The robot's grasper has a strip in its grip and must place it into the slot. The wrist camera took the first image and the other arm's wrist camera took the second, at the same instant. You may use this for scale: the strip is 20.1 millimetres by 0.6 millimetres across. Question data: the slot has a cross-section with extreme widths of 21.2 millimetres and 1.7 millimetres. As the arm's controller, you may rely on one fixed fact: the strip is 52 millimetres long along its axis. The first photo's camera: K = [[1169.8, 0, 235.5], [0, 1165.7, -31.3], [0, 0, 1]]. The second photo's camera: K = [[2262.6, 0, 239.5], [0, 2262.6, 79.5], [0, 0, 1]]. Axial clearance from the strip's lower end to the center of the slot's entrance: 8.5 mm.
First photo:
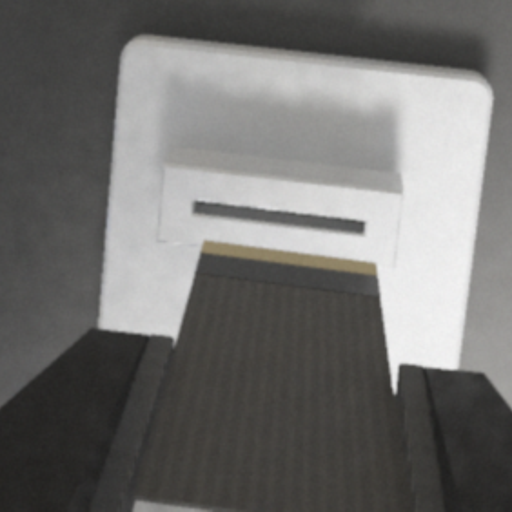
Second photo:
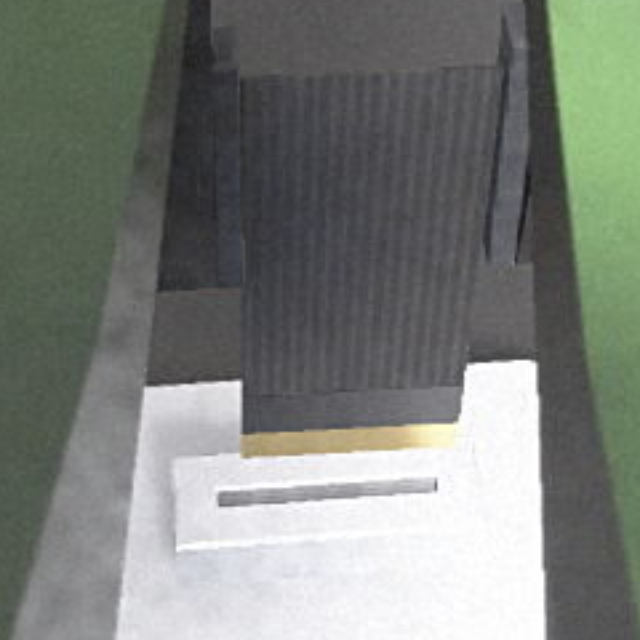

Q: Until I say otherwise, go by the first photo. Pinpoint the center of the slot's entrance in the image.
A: (278, 217)

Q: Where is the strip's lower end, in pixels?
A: (289, 253)

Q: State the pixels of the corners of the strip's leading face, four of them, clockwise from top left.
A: (205, 239), (374, 262), (373, 267), (204, 245)

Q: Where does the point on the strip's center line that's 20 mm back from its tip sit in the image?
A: (284, 326)

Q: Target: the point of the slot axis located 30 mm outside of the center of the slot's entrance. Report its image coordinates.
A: (263, 323)

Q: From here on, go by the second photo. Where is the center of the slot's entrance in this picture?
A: (327, 489)

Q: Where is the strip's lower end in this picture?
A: (348, 449)

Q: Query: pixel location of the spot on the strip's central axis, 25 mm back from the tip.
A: (359, 287)

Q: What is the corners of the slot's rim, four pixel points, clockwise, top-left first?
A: (216, 489), (435, 473), (438, 489), (218, 505)

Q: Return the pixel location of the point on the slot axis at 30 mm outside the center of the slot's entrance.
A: (332, 307)

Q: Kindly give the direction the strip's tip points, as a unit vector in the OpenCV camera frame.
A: [0.00, 0.67, 0.74]

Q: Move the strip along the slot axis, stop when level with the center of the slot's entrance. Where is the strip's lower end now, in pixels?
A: (346, 497)

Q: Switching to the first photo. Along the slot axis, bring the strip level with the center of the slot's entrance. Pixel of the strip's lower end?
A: (292, 227)

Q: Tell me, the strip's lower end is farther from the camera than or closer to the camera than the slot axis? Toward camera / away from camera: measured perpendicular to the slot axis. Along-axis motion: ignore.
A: farther

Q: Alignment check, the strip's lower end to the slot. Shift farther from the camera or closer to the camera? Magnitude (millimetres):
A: 1.0 mm closer

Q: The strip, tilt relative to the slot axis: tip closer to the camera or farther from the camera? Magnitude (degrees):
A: 0.9 deg farther

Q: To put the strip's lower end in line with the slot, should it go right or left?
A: left

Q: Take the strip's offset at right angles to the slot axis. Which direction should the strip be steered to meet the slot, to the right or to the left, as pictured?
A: It should be steered to the left.

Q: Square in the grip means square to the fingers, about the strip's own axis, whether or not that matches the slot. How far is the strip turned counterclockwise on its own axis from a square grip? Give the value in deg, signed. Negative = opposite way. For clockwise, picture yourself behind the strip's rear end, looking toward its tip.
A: -1.6

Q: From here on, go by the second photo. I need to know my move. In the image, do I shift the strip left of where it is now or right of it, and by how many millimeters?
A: Left of it, 1.9 mm

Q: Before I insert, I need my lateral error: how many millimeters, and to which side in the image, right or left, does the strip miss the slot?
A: 1.9 mm, right
